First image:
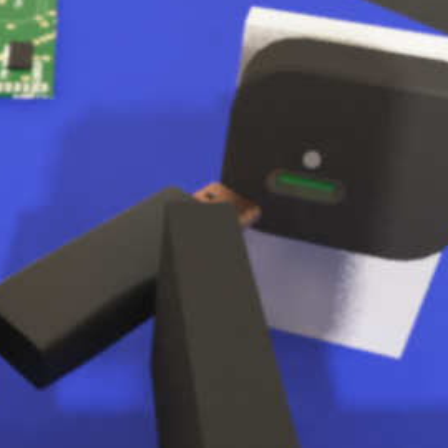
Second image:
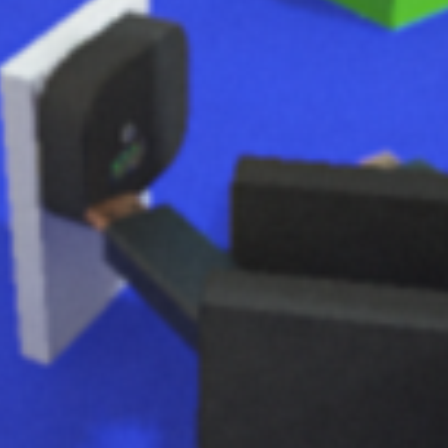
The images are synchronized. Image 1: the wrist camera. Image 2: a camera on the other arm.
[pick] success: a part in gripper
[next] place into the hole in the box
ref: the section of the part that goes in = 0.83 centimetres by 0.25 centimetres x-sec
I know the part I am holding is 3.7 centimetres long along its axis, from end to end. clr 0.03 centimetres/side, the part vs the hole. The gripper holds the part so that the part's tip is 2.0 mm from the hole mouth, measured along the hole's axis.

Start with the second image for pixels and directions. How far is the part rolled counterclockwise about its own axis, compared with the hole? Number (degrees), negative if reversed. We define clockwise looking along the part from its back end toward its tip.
0

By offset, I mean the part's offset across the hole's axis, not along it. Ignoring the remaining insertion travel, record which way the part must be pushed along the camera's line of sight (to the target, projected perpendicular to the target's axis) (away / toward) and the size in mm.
Away, 4.7 mm

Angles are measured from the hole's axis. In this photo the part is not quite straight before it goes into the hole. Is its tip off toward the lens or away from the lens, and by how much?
Away from the lens, 24°

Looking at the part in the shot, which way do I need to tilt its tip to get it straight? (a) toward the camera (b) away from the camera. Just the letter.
a

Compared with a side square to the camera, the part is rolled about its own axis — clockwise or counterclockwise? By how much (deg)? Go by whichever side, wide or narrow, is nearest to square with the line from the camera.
Hard to tell from this view: somewhere between 45° clockwise and 10° clockwise. I'd look again from closer, or from another side.

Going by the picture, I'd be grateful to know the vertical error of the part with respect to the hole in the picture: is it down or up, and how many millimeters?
Down, 7.0 mm

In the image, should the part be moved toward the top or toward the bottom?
Top

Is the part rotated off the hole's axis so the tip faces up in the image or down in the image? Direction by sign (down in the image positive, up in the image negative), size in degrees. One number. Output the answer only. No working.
-17

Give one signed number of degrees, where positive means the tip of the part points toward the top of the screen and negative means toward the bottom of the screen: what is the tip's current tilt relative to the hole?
17

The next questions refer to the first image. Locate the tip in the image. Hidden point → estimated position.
(236, 200)

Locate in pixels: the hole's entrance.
(305, 187)

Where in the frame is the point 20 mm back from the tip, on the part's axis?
(125, 270)

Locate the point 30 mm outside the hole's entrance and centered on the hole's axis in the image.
(270, 359)

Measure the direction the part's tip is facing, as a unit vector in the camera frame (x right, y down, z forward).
[0.71, -0.42, 0.56]

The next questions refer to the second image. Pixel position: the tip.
(111, 206)

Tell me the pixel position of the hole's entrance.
(127, 159)

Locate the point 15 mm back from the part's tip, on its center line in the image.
(167, 260)

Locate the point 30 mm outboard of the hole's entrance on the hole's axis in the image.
(317, 217)

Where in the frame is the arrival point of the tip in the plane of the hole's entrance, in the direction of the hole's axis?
(99, 202)

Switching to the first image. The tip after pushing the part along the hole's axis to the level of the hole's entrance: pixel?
(239, 191)

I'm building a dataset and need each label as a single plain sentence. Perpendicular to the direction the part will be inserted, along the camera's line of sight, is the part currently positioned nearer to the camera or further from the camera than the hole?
It is positioned further from the camera.

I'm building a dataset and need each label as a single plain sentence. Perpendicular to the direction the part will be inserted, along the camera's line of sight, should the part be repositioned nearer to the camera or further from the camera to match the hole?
It should be repositioned nearer to the camera.
